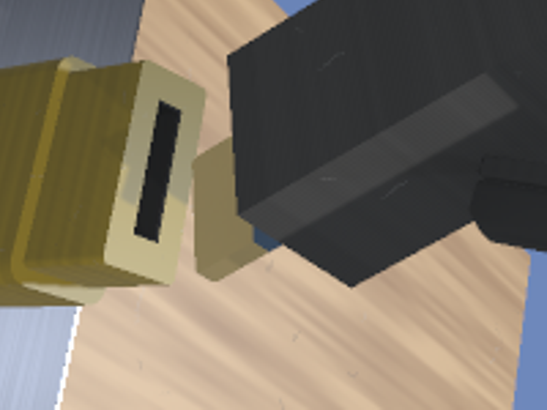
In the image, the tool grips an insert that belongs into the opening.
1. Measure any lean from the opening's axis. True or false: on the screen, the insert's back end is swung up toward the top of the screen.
True

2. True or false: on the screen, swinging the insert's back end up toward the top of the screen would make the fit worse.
True

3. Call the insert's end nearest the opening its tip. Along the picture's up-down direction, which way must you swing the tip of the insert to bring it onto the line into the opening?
Upward

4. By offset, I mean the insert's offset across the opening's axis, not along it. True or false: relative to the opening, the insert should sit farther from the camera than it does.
True

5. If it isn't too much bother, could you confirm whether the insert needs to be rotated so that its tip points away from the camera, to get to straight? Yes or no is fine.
Yes

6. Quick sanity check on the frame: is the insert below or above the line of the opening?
Below

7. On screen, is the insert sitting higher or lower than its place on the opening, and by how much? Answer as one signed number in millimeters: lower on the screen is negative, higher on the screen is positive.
-6.1 mm

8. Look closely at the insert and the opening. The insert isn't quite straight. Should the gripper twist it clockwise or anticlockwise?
anticlockwise

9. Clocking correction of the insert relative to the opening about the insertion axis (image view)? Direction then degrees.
CCW 9 deg
